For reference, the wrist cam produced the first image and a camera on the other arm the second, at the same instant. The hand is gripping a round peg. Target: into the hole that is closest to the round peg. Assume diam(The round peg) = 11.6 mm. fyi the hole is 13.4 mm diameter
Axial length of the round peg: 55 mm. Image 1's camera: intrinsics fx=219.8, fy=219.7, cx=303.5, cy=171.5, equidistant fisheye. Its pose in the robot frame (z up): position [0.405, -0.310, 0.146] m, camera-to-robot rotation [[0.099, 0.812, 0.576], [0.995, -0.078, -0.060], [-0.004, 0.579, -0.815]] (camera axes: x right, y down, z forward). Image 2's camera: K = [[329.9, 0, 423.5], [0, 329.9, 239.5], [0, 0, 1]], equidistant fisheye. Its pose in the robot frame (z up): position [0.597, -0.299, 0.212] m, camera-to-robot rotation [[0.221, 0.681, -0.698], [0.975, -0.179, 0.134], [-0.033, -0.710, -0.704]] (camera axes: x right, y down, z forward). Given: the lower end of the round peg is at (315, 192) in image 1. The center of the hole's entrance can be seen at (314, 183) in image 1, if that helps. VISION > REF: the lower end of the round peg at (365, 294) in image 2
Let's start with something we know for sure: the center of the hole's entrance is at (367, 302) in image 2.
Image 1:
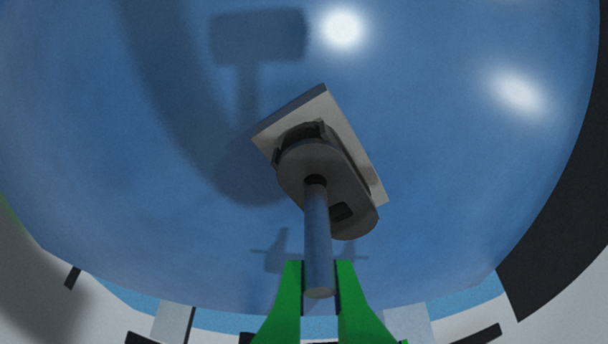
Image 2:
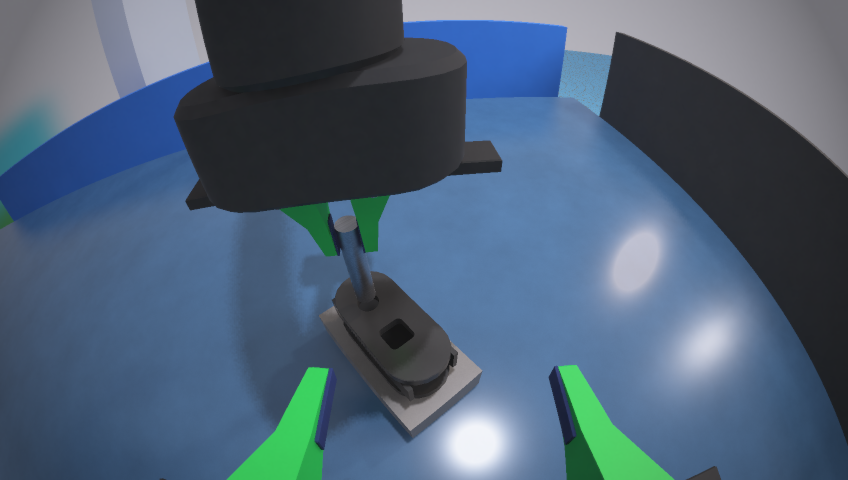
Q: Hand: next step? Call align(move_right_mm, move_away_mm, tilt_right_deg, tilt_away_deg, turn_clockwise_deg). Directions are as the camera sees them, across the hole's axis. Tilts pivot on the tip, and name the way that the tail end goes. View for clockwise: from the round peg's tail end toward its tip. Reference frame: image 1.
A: align(0.0, 0.0, 0, 0, 0)
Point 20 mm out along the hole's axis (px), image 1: (316, 209)
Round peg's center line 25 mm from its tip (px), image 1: (317, 229)
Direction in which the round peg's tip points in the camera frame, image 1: [0.00, -0.58, 0.81]
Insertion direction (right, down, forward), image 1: [0.00, -0.58, 0.82]
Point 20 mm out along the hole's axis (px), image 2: (362, 281)
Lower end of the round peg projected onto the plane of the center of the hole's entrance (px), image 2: (367, 302)
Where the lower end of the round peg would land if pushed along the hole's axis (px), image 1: (314, 183)
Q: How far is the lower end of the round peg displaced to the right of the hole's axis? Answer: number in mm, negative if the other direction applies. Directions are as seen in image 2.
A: 0.0
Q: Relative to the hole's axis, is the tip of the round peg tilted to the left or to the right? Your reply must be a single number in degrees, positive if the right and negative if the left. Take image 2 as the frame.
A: 0
